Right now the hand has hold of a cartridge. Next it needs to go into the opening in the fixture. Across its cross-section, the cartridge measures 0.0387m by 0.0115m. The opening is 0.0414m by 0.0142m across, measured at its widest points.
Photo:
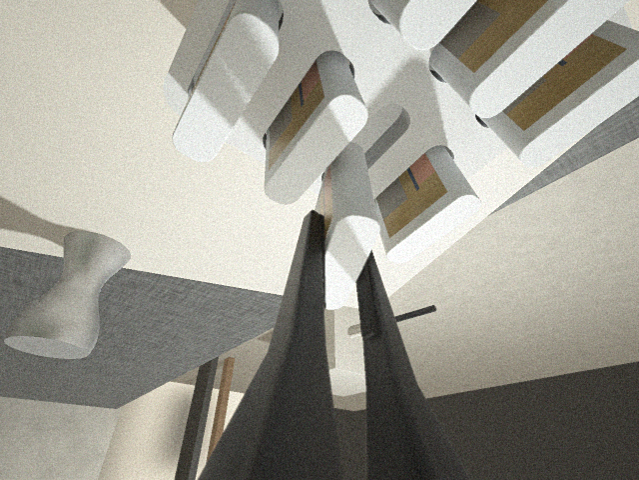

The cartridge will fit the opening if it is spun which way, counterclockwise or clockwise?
clockwise
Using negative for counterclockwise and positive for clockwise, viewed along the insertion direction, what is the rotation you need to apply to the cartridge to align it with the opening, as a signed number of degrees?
+25°
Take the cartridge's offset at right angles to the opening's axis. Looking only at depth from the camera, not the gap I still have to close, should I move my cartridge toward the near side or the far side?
Toward the near side.
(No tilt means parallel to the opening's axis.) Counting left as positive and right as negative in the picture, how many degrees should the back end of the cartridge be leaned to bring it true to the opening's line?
-4°
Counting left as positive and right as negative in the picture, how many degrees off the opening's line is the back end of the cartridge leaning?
4°
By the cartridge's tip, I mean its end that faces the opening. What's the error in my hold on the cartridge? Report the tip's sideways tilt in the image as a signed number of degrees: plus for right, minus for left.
4°
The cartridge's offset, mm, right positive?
-13.4 mm
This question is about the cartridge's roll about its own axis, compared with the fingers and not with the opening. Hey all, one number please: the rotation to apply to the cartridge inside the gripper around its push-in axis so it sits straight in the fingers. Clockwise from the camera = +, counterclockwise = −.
25°
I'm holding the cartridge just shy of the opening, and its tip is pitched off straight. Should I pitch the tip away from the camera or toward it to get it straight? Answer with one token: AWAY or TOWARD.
TOWARD
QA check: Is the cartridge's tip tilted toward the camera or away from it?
The tip is tilted 5° away from the camera.
